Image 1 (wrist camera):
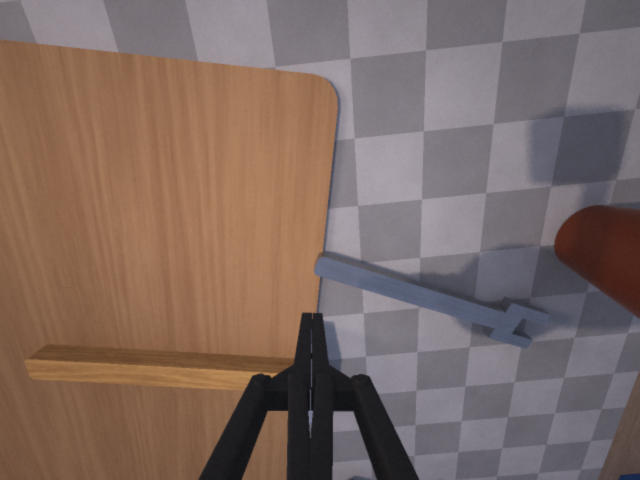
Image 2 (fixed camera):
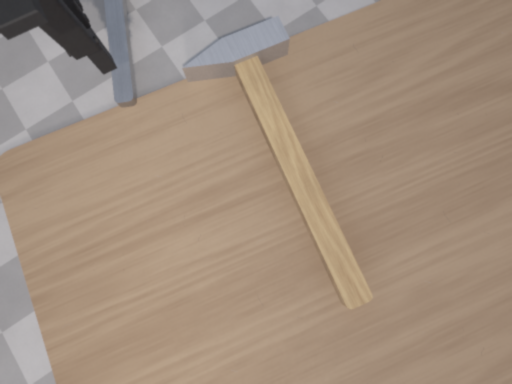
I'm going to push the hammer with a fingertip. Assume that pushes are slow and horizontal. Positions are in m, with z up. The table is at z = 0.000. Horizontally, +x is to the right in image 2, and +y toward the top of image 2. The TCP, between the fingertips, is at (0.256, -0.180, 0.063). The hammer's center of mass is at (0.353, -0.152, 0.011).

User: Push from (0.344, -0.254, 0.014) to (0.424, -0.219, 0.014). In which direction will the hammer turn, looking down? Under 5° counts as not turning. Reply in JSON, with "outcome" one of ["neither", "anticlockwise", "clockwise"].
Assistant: {"outcome": "anticlockwise"}
